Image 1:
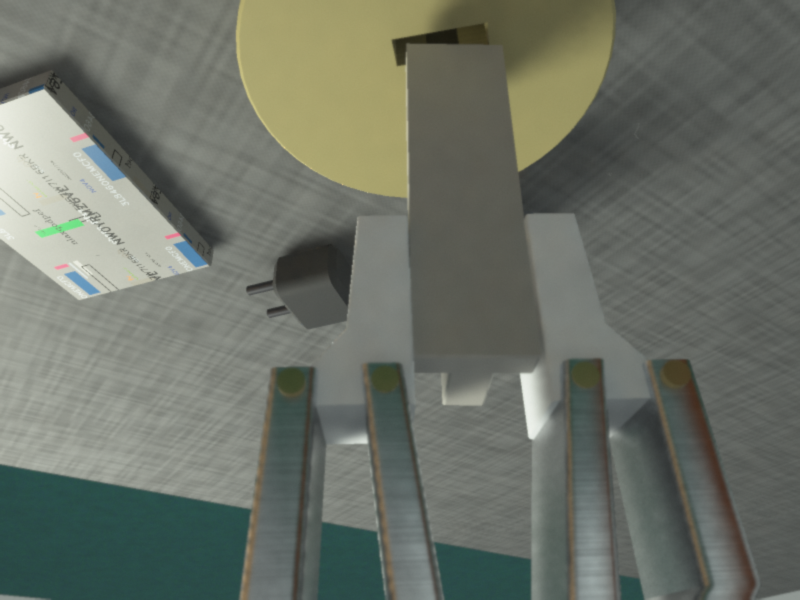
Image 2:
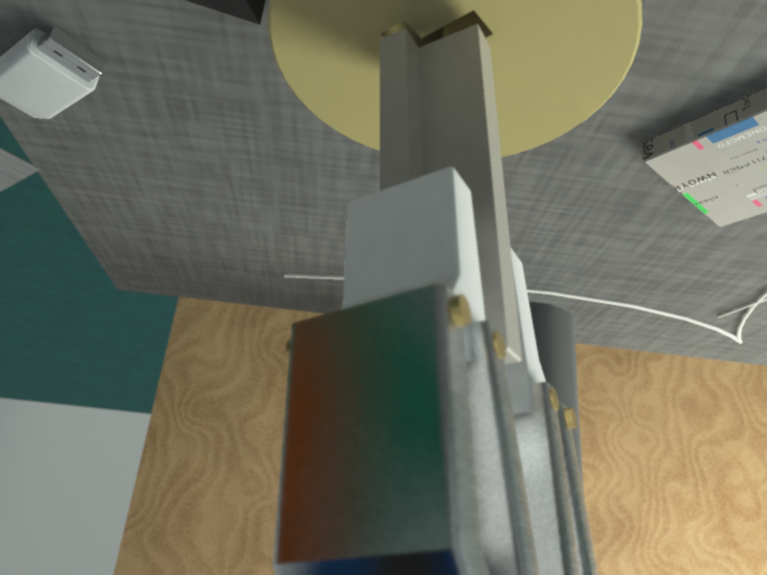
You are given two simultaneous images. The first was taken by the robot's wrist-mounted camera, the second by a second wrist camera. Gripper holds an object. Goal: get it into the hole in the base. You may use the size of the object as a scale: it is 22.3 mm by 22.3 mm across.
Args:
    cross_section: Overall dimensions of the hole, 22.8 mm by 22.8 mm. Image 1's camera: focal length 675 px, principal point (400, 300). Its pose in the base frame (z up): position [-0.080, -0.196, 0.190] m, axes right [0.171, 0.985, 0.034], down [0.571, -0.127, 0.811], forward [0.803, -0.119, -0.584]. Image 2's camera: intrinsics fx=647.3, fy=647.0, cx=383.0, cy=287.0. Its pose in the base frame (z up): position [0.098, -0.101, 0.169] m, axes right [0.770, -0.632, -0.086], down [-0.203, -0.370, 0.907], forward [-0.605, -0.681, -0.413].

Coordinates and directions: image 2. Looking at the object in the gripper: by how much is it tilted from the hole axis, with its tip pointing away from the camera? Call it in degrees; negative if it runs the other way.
1
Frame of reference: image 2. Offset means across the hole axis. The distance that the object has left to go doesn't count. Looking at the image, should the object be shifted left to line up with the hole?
No
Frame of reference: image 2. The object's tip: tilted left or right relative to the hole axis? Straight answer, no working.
left
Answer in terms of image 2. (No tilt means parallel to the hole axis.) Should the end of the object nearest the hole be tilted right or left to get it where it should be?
right
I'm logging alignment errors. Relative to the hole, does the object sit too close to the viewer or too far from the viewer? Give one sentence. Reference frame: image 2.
It sits too close to the viewer.
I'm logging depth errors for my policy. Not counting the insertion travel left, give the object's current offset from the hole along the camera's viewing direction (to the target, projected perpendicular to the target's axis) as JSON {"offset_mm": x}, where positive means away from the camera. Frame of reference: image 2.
{"offset_mm": -1}
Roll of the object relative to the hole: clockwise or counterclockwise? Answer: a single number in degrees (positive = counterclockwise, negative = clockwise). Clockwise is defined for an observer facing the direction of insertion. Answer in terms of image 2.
-11
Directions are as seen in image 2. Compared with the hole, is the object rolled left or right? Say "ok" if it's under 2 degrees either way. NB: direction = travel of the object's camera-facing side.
right
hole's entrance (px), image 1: (444, 71)
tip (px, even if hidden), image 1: (450, 80)
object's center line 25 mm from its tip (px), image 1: (455, 157)
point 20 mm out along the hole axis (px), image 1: (450, 124)
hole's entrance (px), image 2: (444, 42)
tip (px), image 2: (441, 51)
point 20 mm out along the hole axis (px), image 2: (440, 106)
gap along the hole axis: 4 mm
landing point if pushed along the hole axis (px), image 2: (441, 39)
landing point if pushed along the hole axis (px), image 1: (449, 71)
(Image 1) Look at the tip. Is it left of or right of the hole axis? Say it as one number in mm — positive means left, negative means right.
-1
